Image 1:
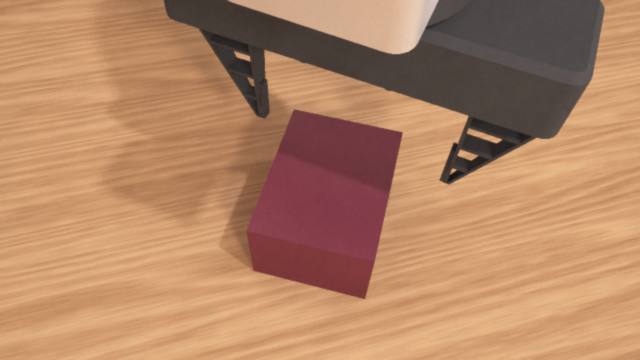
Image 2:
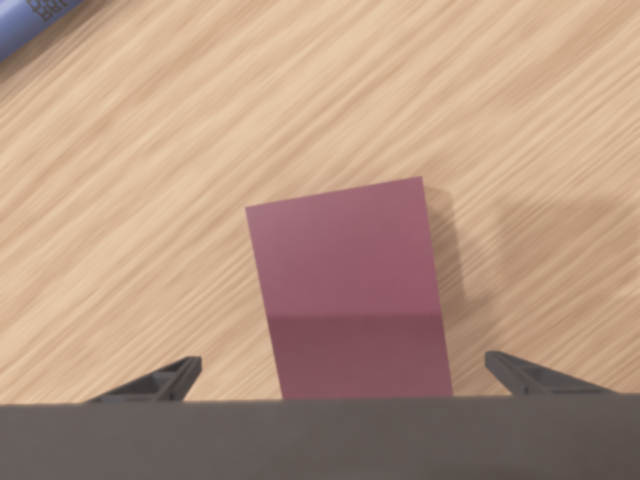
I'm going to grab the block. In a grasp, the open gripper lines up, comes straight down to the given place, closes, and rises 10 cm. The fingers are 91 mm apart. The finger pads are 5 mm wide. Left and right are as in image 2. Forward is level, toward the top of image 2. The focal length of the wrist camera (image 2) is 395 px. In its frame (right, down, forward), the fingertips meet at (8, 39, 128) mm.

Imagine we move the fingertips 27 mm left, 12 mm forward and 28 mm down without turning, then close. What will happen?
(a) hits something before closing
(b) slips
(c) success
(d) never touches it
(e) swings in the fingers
a
